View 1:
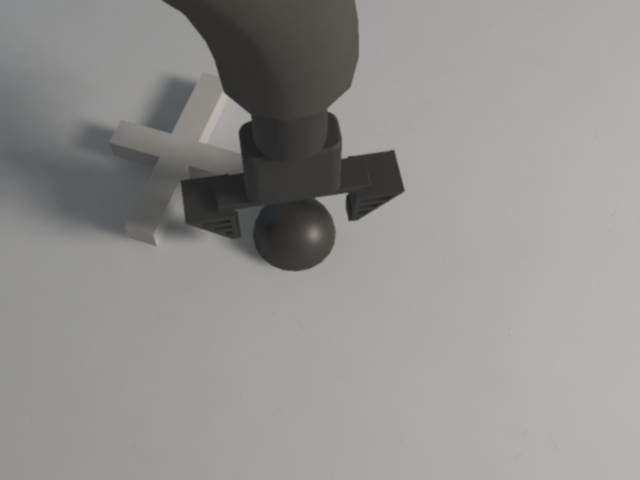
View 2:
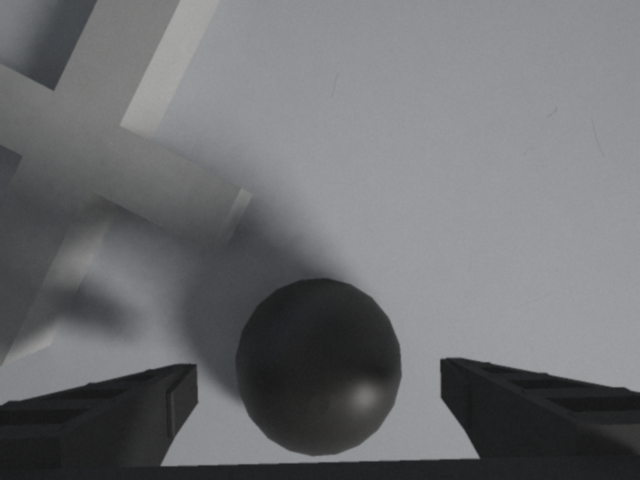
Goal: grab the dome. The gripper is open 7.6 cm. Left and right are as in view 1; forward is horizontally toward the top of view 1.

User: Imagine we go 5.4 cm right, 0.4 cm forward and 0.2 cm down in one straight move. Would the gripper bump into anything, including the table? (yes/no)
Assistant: yes
